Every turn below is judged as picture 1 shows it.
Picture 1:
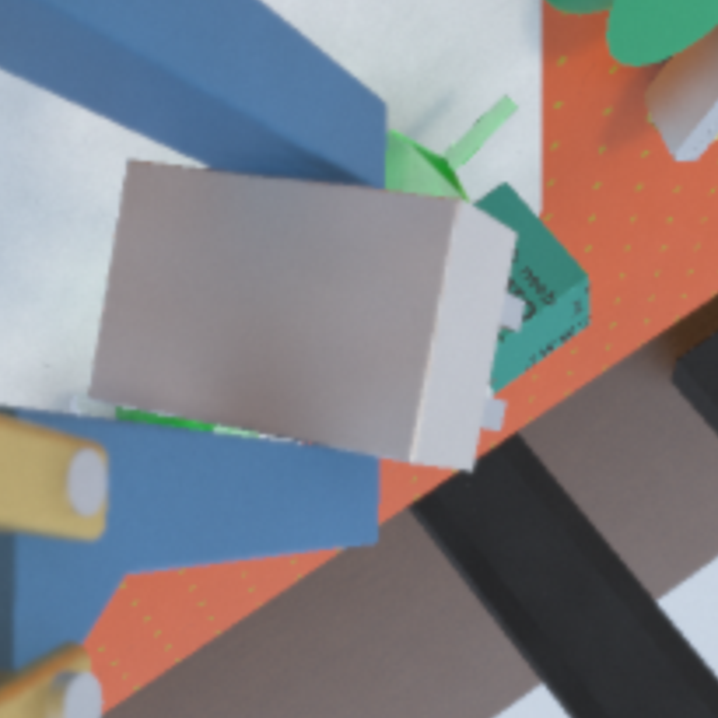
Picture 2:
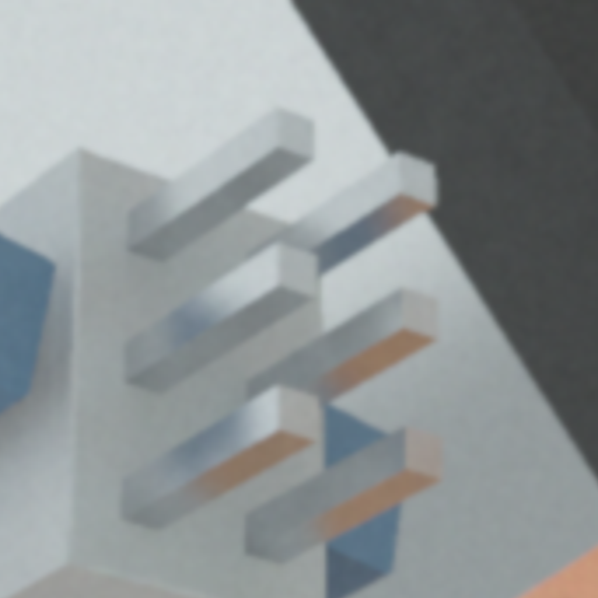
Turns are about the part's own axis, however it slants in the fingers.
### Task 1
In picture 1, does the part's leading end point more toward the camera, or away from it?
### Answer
Away
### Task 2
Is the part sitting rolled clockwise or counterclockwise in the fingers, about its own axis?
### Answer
Clockwise
